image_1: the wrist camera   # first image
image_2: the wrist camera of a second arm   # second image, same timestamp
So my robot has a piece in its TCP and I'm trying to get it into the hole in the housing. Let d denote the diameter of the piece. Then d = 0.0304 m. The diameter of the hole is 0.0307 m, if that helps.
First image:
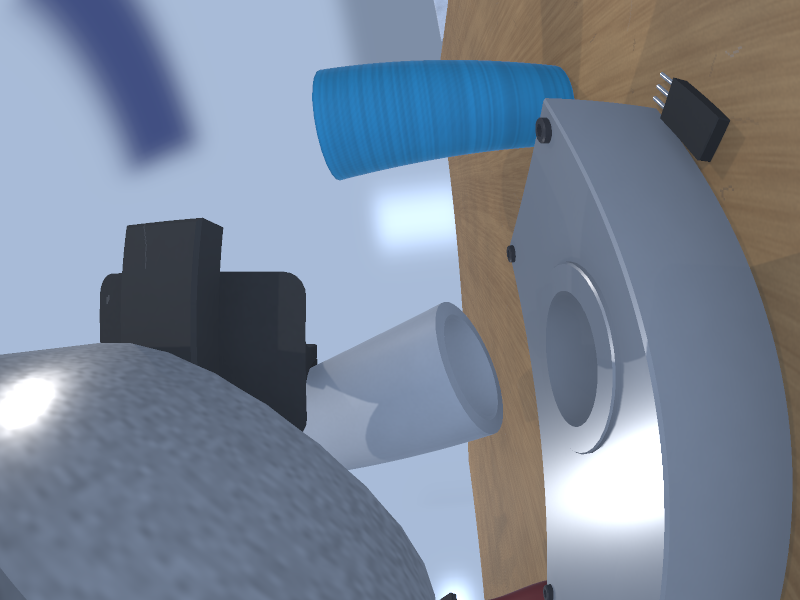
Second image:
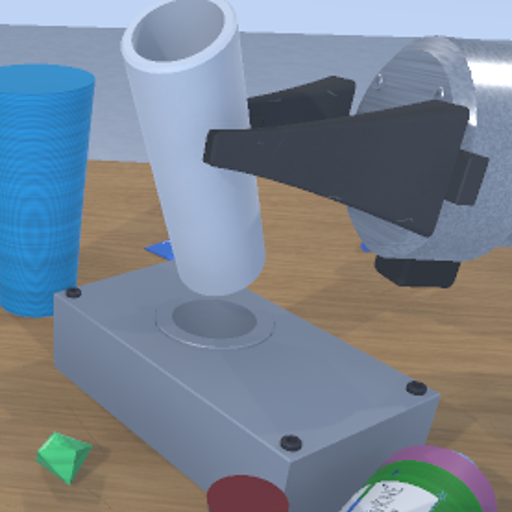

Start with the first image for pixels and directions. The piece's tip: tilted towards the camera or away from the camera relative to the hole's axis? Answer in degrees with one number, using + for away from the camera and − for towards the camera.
-25

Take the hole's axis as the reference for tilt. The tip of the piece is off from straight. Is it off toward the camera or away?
toward

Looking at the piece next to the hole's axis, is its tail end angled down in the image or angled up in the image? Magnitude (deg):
Down, 15 deg

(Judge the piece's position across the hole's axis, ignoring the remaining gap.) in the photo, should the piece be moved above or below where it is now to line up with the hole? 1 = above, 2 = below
2

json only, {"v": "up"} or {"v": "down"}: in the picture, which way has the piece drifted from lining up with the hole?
{"v": "up"}

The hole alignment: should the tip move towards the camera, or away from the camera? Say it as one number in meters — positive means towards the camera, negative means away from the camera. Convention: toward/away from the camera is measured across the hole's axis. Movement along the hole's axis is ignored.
-0.001

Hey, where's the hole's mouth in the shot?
(567, 359)

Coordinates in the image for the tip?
(473, 366)

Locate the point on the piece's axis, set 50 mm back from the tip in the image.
(316, 422)

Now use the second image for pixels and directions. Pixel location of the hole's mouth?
(214, 318)

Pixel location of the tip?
(221, 261)

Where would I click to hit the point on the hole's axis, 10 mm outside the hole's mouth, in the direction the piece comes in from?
(217, 293)

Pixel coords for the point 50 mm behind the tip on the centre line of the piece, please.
(200, 152)

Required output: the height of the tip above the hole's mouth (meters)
0.022 m

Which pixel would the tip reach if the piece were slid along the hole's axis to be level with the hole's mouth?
(214, 316)

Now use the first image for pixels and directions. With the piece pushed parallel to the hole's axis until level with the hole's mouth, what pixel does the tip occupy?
(567, 354)

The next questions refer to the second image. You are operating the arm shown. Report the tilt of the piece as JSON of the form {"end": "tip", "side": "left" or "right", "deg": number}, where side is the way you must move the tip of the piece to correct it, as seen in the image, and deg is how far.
{"end": "tip", "side": "left", "deg": 11}

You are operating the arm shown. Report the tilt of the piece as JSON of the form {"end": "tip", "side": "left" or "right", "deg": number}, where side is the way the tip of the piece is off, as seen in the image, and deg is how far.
{"end": "tip", "side": "right", "deg": 11}
